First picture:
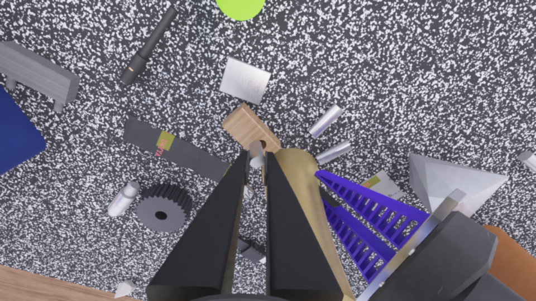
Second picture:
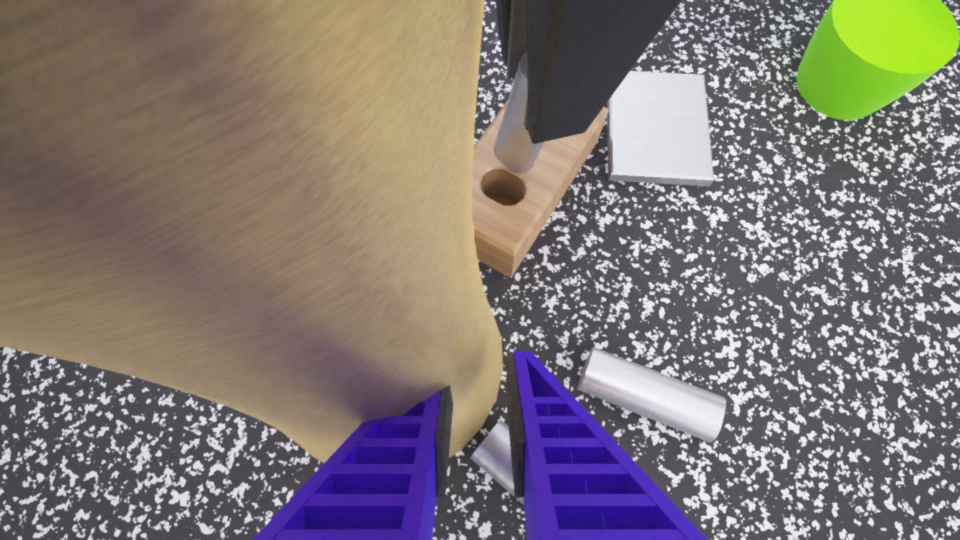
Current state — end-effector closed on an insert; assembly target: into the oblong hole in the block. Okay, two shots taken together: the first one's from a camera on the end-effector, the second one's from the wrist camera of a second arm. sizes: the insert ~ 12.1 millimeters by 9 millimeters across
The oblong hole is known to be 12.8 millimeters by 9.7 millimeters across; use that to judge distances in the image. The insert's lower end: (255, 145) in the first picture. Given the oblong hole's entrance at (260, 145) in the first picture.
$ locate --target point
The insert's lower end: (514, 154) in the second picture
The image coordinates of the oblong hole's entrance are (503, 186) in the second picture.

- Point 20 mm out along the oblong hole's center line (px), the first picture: (259, 156)
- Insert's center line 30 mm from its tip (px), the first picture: (257, 159)
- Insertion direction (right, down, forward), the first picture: [0.00, -0.48, 0.88]
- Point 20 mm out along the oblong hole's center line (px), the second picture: (506, 144)
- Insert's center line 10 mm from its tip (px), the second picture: (522, 134)
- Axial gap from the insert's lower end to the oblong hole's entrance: 7.4 mm
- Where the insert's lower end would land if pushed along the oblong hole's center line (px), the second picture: (512, 168)
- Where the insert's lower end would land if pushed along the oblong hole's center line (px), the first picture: (255, 141)

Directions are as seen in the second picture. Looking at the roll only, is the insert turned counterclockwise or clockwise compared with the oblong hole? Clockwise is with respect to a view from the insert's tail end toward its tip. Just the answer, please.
Clockwise

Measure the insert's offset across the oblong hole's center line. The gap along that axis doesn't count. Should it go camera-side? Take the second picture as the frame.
Yes.

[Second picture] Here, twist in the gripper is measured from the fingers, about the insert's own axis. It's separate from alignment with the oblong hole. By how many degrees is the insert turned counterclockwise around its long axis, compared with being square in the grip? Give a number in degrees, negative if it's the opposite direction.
+31

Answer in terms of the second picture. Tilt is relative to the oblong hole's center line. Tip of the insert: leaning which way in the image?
Left

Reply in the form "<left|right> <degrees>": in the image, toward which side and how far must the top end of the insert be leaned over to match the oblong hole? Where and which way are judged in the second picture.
left 8

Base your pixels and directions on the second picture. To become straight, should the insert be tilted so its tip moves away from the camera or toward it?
It should be tilted so its tip moves toward the camera.

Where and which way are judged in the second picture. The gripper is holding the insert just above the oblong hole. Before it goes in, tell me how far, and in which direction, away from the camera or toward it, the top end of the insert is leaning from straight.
3 degrees, toward the camera

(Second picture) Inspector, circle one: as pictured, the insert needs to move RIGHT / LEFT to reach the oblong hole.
Left

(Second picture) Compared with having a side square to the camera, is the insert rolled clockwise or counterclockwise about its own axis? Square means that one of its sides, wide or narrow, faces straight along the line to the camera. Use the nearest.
Clockwise

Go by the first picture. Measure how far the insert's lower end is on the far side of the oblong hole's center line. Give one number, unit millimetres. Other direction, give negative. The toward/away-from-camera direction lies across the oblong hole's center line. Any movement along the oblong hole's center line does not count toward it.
-3.8

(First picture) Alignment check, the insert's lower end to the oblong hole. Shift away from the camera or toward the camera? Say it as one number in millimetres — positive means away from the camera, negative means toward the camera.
+3.8
